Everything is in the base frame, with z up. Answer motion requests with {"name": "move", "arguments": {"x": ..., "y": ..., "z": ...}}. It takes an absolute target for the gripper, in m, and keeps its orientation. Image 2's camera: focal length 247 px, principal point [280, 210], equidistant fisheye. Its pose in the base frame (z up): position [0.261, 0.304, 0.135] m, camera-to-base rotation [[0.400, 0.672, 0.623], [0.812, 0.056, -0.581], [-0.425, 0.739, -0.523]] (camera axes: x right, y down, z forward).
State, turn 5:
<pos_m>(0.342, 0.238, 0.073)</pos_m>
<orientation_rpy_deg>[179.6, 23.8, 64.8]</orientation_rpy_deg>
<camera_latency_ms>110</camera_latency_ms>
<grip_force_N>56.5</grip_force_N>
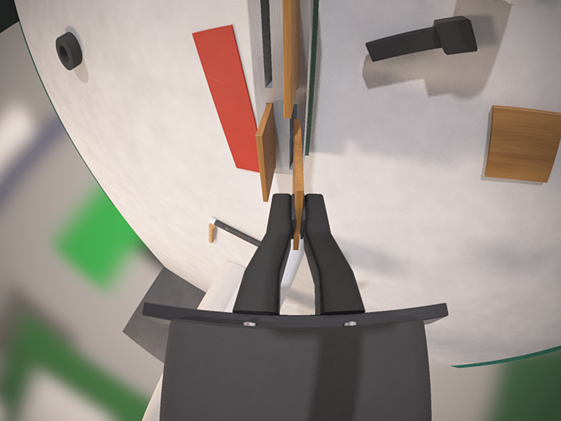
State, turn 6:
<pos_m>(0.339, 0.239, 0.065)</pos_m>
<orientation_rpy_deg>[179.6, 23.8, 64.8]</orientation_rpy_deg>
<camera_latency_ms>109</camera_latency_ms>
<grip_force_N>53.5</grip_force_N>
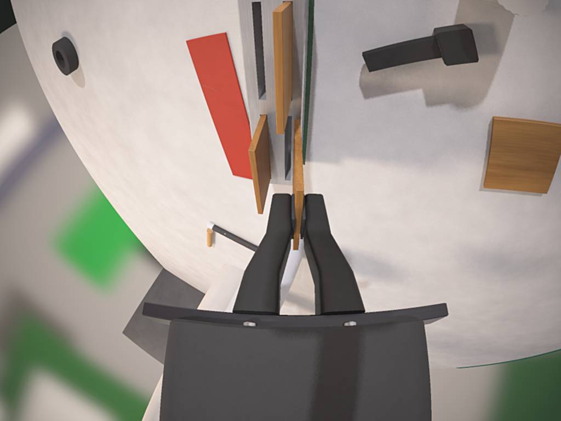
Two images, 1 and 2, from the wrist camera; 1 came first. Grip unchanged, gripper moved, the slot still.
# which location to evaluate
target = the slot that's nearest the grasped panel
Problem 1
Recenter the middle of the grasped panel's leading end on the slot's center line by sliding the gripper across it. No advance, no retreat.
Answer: {"name": "move", "arguments": {"x": 0.337, "y": 0.235, "z": 0.067}}
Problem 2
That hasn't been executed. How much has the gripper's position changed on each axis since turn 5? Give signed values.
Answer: (-0.003, 0.001, -0.008)
